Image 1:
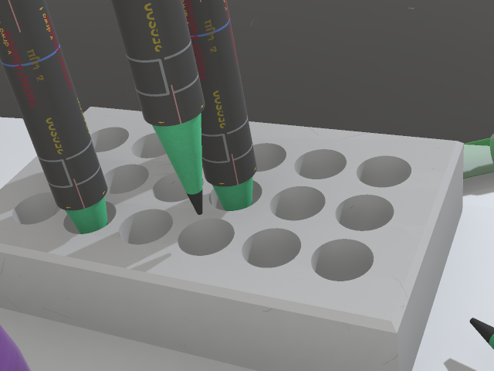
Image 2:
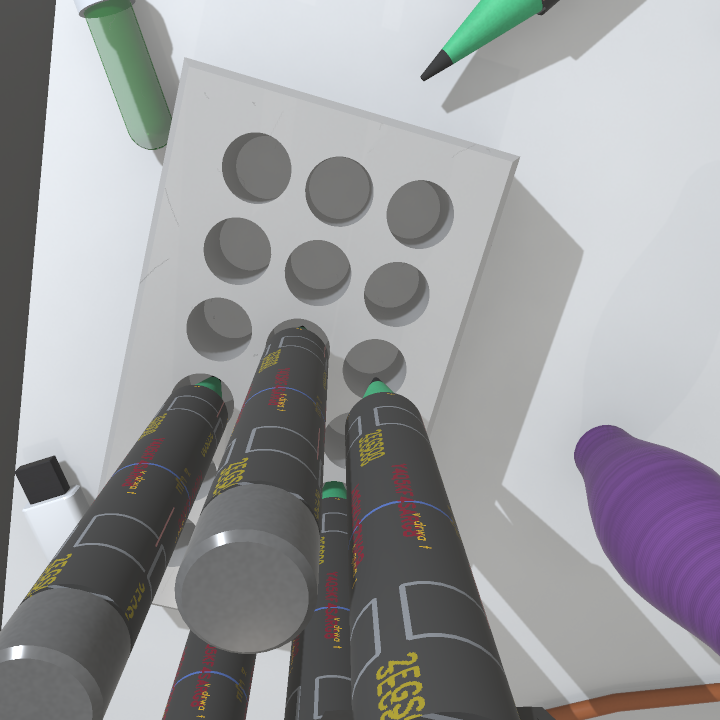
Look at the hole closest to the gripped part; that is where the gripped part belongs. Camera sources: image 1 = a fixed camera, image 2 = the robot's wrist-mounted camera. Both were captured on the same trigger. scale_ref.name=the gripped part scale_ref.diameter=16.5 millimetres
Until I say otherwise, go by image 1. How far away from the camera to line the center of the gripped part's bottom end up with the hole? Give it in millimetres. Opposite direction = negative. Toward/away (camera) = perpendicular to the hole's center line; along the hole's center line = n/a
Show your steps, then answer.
Image 1: leading end at (199, 213), hole at (206, 236)
Image 2: leading end at (375, 380), hole at (374, 370)
Let g be the gap along the axis, d the offset away from image 1's camera, and s the offset to the right in image 1
s ≈ -0.1 mm
In image 1 it looks 7.0 mm out along the axis: 0.78 g + 0.62 d = 7.0
In image 2 it looks -0.2 mm across the axis (right is positive): -0.99 d - 0.17 s = -0.2
Solving: g = 8.8 mm, d = 0.2 mm
Answer: -0.2
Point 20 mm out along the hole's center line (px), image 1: (192, 182)
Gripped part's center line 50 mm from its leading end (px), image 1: (161, 57)
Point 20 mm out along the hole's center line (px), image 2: (378, 393)
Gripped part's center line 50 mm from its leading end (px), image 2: (389, 458)
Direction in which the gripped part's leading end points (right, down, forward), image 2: [-0.03, -0.27, 0.96]
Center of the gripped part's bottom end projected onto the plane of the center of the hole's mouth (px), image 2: (374, 370)
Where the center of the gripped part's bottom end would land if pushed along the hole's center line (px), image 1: (205, 236)
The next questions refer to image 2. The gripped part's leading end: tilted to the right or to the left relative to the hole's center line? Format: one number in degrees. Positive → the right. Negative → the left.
0
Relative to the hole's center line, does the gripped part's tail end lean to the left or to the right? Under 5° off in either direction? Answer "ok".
ok
